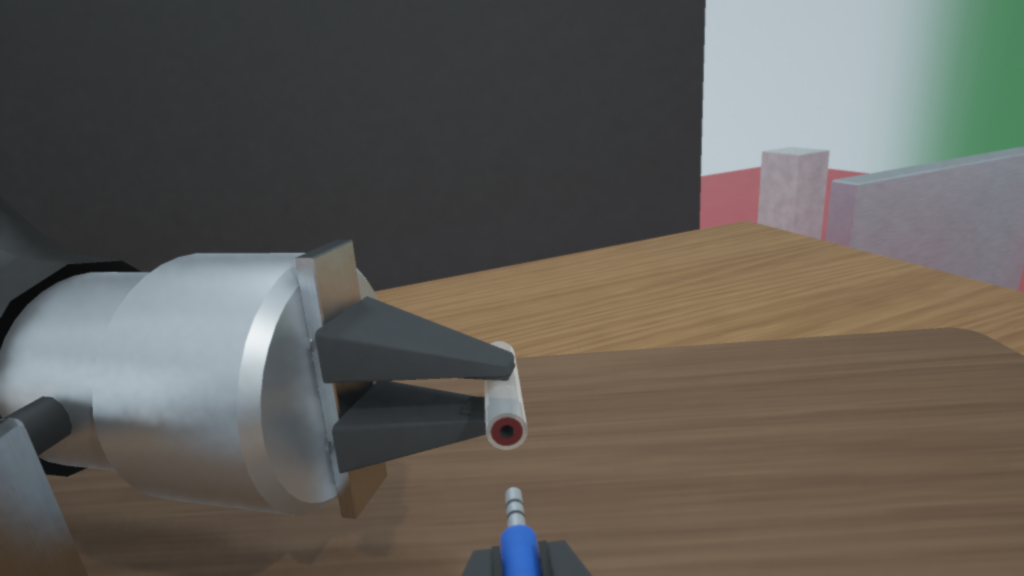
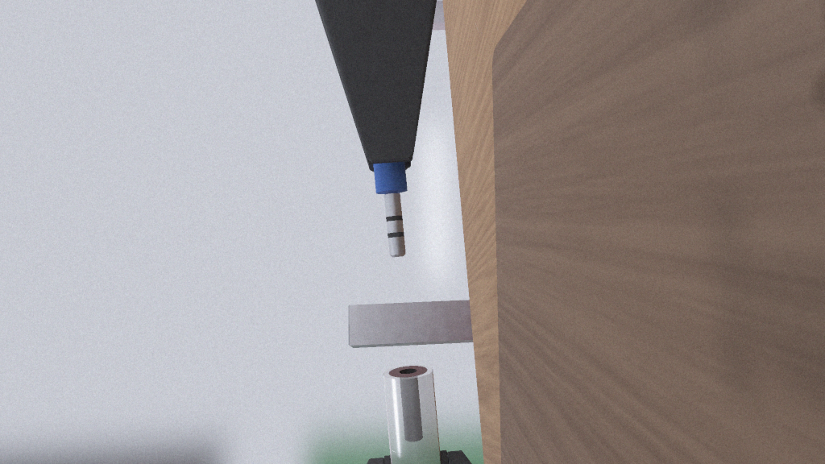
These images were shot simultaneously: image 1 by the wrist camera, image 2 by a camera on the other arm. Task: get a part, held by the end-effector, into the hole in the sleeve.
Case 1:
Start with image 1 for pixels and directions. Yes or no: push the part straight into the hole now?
Yes. It's lined up and straight, so slide it straight in.
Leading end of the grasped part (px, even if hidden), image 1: (513, 492)
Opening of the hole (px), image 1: (506, 431)
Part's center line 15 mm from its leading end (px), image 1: (518, 543)
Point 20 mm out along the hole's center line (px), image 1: (511, 480)
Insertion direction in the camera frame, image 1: [-0.06, -0.28, 0.96]
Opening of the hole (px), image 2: (408, 371)
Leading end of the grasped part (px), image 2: (397, 256)
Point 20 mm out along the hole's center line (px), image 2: (399, 277)
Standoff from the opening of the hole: 24.5 mm
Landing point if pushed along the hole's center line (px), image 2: (408, 371)
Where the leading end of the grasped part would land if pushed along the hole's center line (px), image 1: (506, 431)
